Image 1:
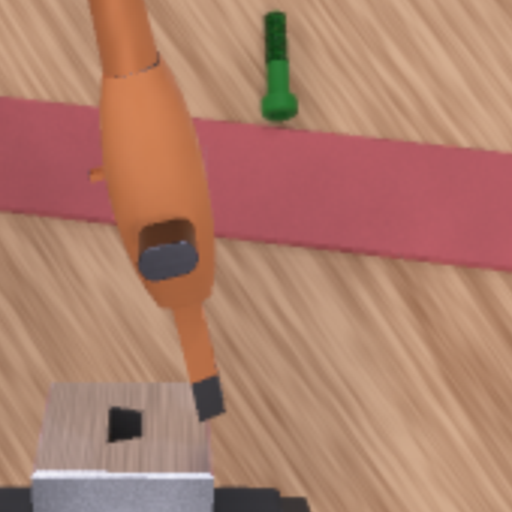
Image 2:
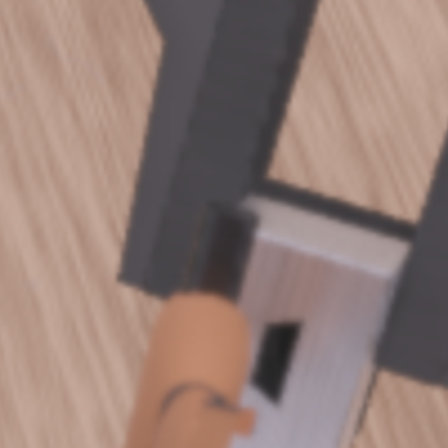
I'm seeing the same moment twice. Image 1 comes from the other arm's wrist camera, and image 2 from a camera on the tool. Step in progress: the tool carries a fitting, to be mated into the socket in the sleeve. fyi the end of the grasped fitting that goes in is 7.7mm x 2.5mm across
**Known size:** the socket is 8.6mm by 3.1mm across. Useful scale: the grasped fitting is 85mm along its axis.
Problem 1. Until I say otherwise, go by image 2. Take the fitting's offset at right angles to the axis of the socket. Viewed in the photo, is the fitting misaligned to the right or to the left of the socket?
Left

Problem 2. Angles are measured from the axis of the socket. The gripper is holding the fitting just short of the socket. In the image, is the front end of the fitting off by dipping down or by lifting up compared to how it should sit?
up

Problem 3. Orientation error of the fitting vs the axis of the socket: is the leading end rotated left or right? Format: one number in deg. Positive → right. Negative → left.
-13

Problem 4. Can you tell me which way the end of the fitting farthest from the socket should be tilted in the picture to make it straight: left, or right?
Left

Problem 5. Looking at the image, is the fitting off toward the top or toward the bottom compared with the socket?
It's off toward the top of the image.
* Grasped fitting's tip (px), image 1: [211, 404]
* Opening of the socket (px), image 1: [125, 424]
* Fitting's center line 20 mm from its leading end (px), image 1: [163, 203]
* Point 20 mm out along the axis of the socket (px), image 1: [123, 224]
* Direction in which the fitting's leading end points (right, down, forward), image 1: [0.23, 0.87, 0.44]
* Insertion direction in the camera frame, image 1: [0.00, 0.89, 0.47]
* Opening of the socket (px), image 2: [274, 359]
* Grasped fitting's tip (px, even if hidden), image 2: [189, 318]
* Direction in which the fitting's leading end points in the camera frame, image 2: [0.04, -0.43, 0.90]
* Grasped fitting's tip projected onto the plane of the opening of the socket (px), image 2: [197, 311]
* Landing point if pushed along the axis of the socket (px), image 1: [210, 433]
